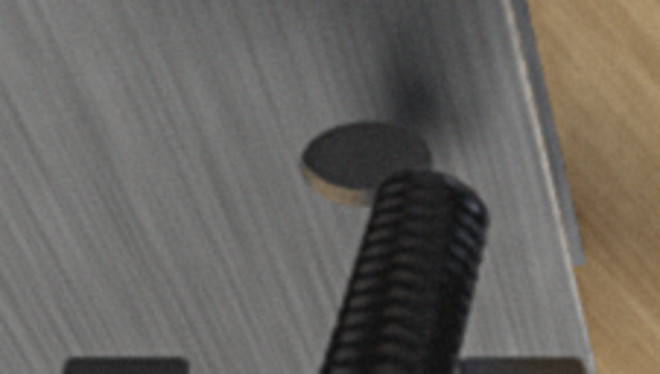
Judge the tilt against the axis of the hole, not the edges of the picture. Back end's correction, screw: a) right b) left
a

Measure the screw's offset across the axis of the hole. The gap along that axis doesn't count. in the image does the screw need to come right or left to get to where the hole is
left

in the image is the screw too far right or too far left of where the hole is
too far right

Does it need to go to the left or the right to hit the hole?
left

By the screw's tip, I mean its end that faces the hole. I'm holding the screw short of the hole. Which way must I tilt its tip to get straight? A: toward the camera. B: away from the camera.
A

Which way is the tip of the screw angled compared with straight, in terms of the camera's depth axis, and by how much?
Away from the camera, 5°

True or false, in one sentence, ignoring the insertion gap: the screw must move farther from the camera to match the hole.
False, it must not move farther from the camera.

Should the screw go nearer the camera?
Yes

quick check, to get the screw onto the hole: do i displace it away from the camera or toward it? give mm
toward the camera, 0.9 mm
